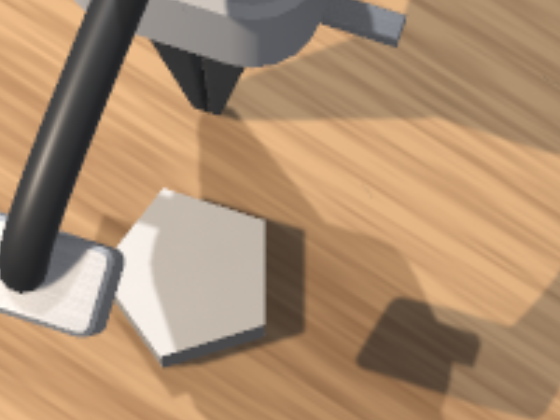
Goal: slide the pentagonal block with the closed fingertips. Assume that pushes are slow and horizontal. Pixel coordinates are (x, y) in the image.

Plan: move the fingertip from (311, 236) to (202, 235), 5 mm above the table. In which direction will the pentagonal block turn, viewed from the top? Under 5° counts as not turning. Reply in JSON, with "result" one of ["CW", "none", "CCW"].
{"result": "CCW"}
